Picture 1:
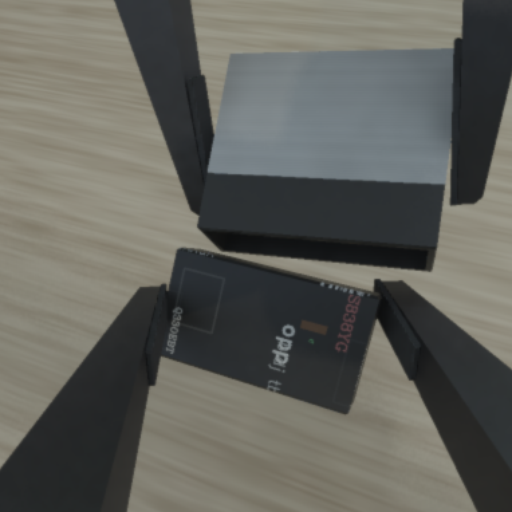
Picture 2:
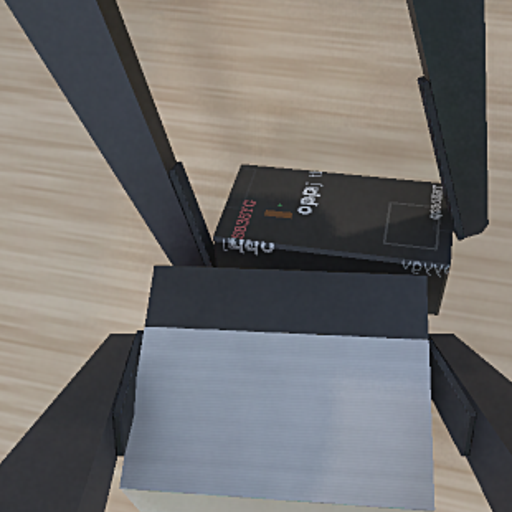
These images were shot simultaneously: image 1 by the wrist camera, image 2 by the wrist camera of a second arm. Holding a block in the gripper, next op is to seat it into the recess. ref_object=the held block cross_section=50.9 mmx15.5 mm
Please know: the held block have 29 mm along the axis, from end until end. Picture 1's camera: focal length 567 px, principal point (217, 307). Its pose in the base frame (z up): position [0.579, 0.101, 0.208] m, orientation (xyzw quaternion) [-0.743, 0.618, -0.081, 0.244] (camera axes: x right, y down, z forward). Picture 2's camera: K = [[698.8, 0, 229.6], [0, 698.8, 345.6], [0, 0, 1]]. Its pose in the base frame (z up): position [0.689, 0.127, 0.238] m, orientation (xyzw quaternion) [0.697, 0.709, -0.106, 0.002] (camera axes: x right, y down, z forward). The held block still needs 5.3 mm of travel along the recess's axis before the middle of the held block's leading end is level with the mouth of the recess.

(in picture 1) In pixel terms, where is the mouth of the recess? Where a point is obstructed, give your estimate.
(314, 250)

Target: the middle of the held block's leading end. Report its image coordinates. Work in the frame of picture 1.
(280, 270)

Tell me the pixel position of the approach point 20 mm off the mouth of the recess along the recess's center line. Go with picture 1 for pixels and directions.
(301, 330)

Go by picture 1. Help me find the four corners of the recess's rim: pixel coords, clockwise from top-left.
(204, 231), (428, 250), (425, 270), (224, 250)

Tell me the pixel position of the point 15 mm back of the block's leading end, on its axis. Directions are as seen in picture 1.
(266, 327)

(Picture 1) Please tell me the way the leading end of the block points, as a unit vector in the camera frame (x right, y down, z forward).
[0.22, -0.96, -0.15]

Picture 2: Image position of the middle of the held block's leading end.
(325, 278)

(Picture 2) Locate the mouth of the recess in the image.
(287, 293)

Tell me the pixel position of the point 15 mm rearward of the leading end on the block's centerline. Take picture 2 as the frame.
(335, 234)

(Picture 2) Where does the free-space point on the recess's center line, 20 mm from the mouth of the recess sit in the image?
(292, 217)

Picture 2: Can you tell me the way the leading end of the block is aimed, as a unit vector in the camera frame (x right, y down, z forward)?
[-0.24, 0.75, -0.62]

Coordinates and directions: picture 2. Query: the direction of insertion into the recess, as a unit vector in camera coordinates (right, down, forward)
[-0.09, 0.90, -0.42]

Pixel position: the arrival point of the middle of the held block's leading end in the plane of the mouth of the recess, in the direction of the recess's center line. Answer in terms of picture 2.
(325, 299)

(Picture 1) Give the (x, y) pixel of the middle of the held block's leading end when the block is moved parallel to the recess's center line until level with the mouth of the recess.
(283, 249)

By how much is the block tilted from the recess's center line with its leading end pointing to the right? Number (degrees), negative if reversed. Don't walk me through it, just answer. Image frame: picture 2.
-8

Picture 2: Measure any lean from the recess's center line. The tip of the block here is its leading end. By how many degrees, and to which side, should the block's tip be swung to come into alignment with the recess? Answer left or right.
8 degrees, right

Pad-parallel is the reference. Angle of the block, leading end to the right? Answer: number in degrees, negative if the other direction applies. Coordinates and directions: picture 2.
-14

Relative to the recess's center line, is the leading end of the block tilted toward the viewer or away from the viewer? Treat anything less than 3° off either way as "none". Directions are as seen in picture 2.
Toward

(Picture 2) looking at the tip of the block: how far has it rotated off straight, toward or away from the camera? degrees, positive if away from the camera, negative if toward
-15°

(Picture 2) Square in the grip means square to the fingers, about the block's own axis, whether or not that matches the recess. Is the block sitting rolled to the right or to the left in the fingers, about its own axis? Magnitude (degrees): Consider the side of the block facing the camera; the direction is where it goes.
18° right

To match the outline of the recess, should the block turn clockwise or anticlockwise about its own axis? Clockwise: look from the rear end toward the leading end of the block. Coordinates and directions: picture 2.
Anticlockwise

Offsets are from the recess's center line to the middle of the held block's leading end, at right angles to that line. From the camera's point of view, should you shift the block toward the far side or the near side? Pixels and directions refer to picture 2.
The near side

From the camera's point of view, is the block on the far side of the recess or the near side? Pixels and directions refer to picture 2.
The far side

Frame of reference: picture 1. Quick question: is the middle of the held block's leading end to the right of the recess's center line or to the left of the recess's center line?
Left

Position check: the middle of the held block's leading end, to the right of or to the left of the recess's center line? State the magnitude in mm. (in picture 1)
8 mm left
